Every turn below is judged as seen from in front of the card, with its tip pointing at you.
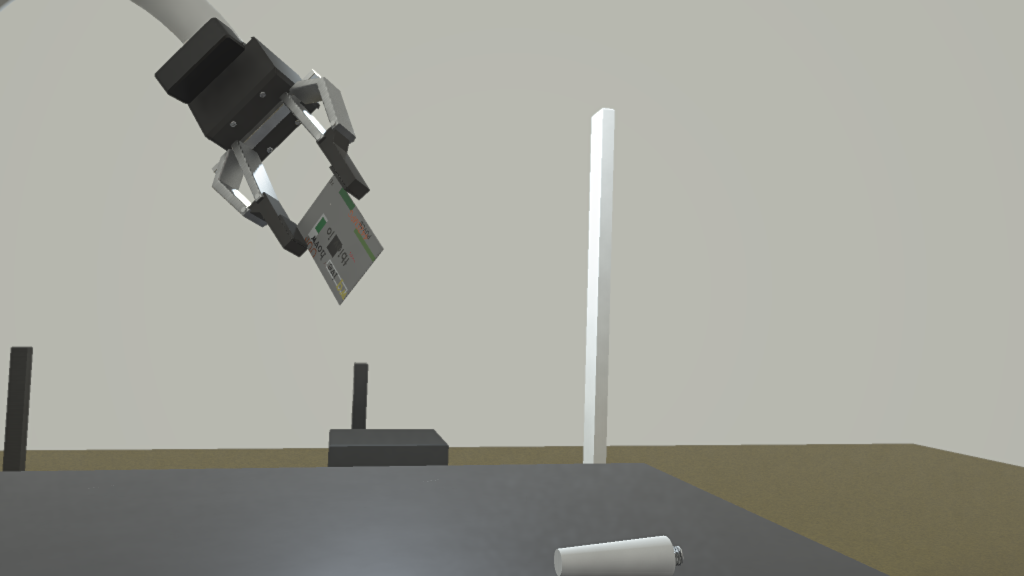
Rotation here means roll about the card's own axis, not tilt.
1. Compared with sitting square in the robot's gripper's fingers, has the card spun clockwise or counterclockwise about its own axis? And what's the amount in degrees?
counterclockwise, 14 deg
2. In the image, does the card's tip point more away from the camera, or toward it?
toward
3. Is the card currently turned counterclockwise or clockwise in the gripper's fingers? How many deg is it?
counterclockwise, 14 deg
